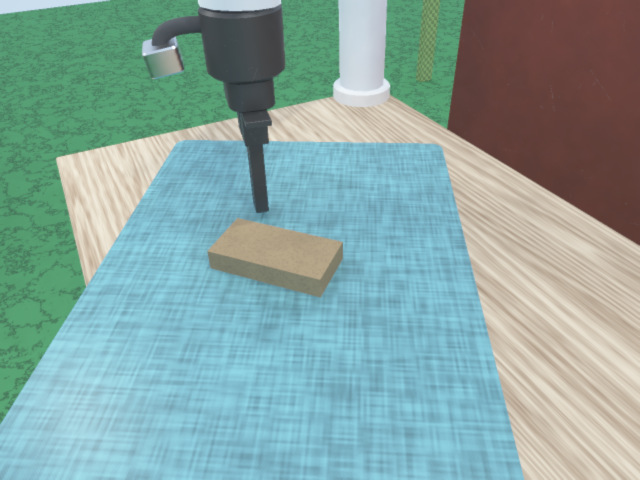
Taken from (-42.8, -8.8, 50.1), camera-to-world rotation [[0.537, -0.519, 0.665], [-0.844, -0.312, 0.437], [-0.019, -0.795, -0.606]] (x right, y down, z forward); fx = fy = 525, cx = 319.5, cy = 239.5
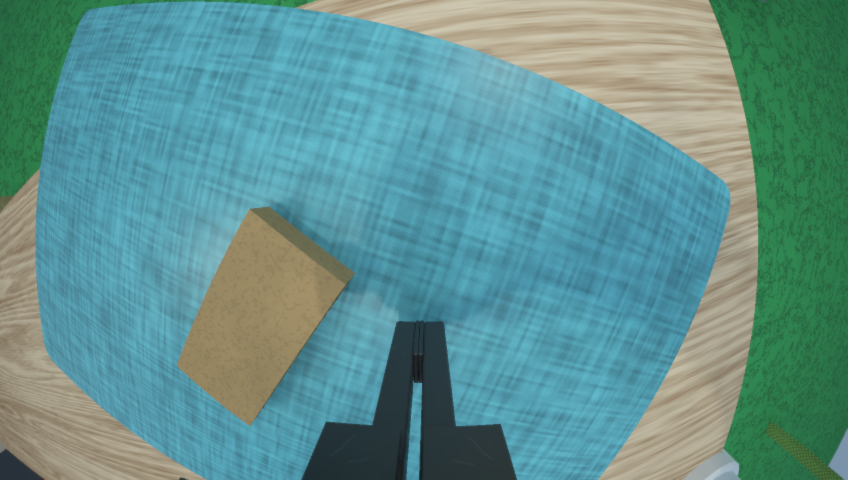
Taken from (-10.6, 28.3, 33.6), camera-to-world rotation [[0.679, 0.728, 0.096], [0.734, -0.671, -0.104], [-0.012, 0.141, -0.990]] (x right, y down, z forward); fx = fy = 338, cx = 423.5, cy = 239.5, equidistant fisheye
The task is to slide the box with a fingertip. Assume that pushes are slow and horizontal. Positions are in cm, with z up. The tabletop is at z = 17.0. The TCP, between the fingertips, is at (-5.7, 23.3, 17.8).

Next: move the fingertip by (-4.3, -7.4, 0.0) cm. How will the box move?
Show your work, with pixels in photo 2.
The push goes from (420, 333) to (272, 356).
In photo 2, it goes mostly left.
The center of mass is at (252, 326).
The push's line passes below the center of mass.
Pushing left, below the center of mass, turns it clockwise.
Answer: It slides, and turns clockwise by about 15° (seen from above).
